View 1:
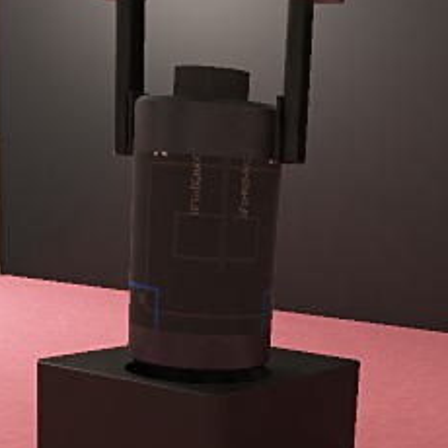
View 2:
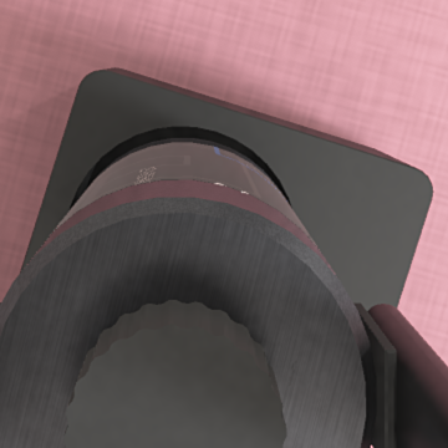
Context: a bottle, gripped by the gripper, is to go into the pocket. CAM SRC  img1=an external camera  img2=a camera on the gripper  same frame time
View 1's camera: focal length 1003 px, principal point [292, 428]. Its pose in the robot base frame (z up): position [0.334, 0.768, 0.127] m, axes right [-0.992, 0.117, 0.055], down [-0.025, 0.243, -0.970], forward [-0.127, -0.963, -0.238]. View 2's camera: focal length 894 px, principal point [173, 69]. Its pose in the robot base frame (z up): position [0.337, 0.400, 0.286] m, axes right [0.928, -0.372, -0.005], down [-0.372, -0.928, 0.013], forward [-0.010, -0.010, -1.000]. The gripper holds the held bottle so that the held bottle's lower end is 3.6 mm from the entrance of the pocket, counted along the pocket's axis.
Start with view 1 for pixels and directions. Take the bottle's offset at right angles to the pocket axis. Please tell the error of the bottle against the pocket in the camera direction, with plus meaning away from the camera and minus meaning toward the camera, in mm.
+1.3 mm
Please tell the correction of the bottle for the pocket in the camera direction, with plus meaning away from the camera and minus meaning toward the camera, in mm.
-1.3 mm
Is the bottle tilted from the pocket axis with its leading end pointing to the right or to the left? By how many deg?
Left, 1°
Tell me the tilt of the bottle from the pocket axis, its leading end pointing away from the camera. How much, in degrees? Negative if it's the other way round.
0
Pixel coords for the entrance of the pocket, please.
[198, 369]
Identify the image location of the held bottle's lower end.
[198, 360]
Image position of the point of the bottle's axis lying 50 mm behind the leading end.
[204, 238]
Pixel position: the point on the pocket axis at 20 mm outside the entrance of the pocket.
[200, 321]
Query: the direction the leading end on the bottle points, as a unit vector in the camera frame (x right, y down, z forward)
[-0.07, 0.97, 0.24]
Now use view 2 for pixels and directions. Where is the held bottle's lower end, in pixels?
[183, 249]
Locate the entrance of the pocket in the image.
[181, 242]
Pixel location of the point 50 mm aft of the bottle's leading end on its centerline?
[180, 302]
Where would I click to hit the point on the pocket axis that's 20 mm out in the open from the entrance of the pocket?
[181, 259]
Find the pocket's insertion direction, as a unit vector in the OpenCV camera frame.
[0.01, -0.01, 1.00]
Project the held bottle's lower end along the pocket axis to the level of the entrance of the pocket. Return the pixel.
[183, 246]
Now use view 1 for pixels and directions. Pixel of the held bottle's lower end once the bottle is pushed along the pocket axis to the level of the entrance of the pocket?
[198, 368]
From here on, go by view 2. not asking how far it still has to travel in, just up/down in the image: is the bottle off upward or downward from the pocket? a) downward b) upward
a
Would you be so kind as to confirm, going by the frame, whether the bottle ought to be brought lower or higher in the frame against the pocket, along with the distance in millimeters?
Higher, 1.2 mm
